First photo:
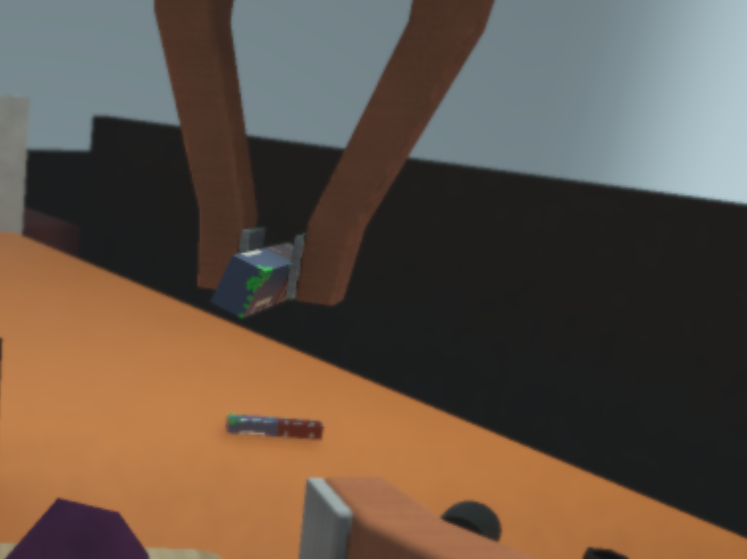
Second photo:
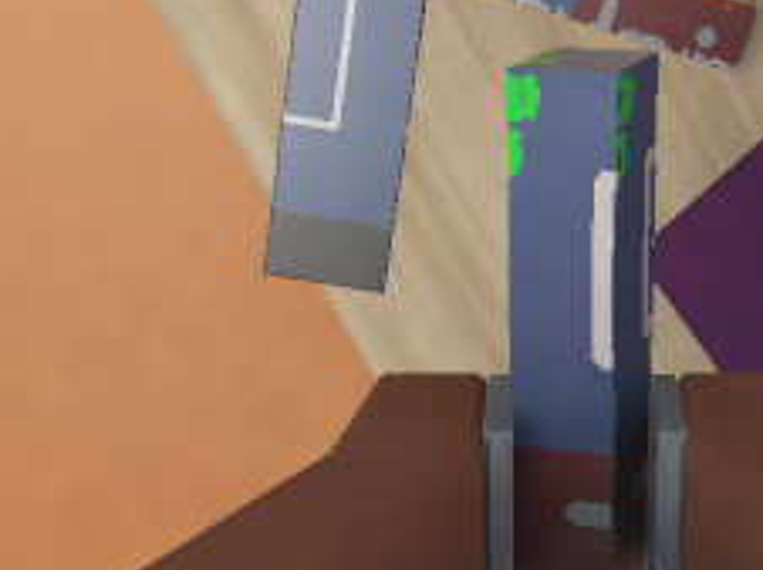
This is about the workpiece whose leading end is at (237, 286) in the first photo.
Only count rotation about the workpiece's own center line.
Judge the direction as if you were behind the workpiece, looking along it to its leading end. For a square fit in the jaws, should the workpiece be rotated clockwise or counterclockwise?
clockwise
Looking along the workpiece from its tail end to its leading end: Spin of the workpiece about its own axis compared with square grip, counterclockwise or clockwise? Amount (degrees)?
counterclockwise, 18.1°
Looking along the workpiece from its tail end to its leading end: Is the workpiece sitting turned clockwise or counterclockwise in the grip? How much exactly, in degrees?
counterclockwise, 18.1°
